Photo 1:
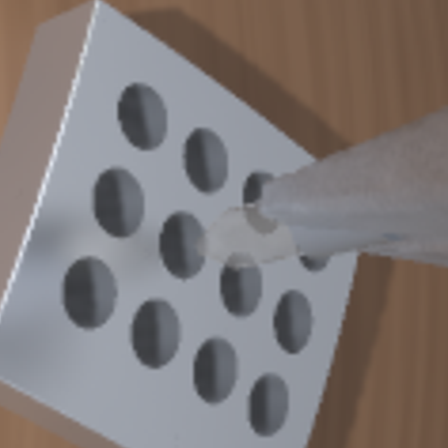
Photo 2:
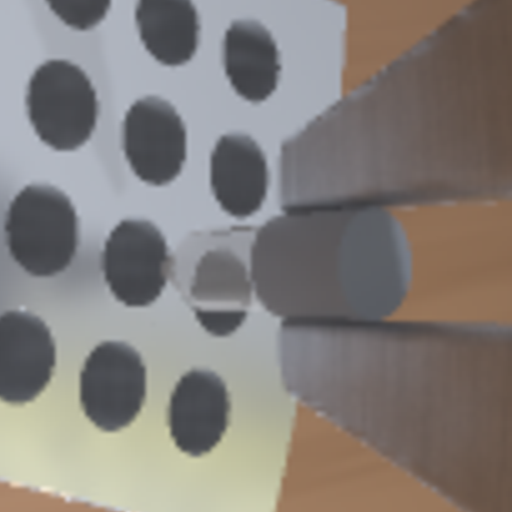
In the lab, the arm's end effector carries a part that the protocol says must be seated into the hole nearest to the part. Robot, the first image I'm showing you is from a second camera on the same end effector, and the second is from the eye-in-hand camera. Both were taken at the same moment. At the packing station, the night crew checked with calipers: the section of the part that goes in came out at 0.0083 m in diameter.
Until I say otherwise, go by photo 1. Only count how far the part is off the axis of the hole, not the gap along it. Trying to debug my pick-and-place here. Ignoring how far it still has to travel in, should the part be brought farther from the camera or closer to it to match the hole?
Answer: Farther
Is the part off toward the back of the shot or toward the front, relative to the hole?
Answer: Toward the front
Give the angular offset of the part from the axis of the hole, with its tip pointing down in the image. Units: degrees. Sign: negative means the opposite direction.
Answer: +5
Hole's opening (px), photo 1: [183, 245]
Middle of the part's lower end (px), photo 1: [200, 247]
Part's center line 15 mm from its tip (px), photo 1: [269, 230]
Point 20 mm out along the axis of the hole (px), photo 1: [273, 235]
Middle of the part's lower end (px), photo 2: [168, 269]
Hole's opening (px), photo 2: [137, 261]
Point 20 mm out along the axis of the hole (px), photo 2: [244, 258]
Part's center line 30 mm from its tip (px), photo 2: [327, 265]
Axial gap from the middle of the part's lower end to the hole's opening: 5.1 mm
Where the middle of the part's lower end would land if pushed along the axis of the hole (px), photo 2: [142, 270]
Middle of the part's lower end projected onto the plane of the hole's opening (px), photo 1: [178, 249]
